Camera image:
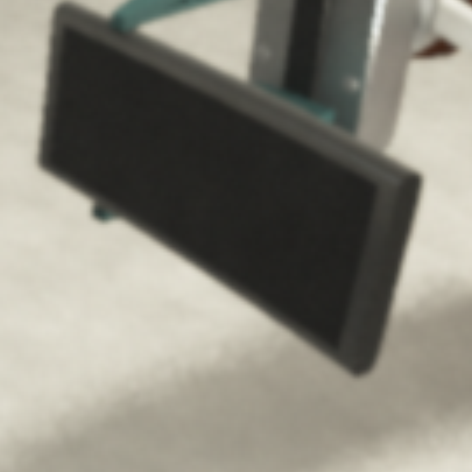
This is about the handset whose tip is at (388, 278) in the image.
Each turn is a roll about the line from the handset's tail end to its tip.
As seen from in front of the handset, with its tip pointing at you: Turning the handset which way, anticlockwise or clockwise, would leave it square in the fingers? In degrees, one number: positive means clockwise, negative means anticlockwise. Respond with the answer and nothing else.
-3.5
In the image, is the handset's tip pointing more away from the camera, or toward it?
toward
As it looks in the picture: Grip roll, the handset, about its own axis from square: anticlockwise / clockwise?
clockwise
